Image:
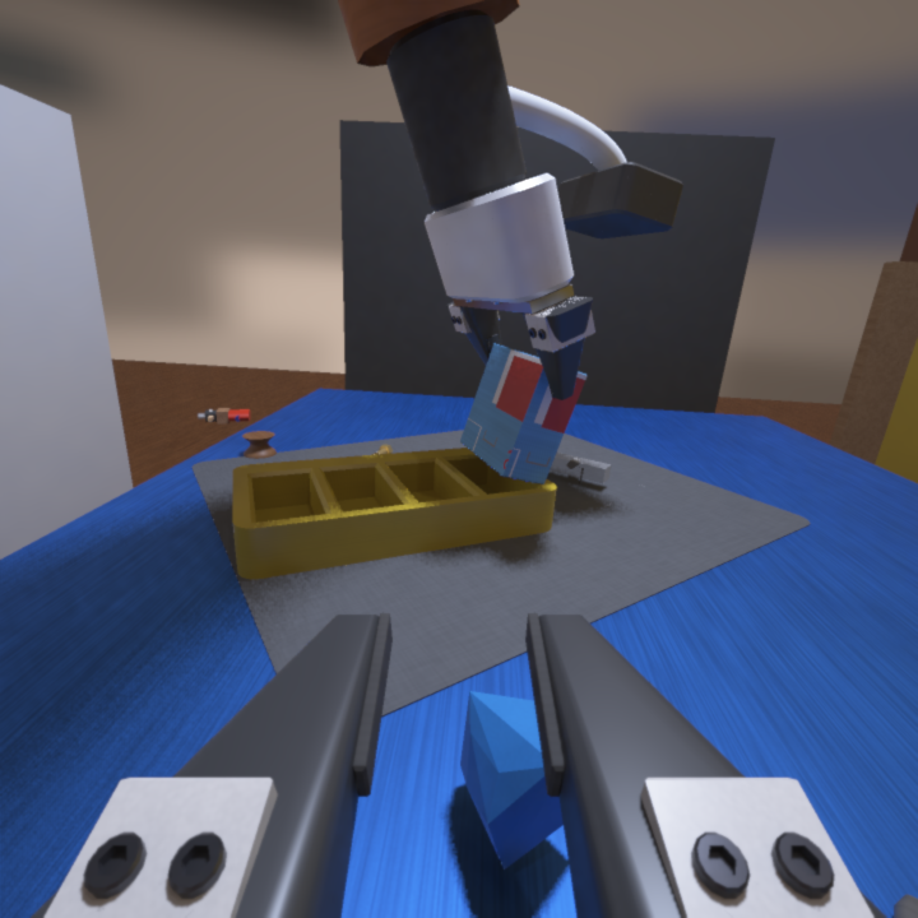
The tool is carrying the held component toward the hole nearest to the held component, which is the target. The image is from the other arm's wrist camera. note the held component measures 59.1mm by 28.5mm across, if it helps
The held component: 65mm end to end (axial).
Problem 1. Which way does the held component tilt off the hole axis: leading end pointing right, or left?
Left
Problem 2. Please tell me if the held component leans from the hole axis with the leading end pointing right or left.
Left
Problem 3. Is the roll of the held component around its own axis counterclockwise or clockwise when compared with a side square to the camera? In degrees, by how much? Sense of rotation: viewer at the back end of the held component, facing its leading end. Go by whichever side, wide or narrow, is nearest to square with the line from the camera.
Counterclockwise, 33 degrees
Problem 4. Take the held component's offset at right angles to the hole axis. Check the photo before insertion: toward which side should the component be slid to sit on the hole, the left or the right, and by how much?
The left, 5.6 mm
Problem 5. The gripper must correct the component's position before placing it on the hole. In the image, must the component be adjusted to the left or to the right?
To the left
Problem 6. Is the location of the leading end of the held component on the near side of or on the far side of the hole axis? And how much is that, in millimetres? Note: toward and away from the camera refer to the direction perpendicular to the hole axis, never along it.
Can't tell exactly from this view: somewhere between 0.0 mm and 10.0 mm to the far side. I'd look again from closer, or from another side.
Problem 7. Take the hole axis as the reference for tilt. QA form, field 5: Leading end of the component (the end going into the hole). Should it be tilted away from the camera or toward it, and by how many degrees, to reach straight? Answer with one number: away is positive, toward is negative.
6°
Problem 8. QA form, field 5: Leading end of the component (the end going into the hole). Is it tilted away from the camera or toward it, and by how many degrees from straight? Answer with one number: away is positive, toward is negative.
-6°
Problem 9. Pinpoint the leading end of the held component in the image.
[499, 462]
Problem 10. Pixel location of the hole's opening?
[488, 471]
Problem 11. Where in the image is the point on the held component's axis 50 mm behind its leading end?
[528, 383]
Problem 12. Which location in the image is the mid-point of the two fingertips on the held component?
[528, 385]
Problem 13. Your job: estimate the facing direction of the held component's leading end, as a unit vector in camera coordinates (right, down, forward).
[-0.32, 0.92, 0.22]
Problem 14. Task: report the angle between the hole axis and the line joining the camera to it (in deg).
70 degrees
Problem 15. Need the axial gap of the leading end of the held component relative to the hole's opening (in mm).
5.1 mm
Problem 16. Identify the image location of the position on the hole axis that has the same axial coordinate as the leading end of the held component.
[489, 463]
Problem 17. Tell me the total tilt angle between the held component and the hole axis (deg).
17 degrees
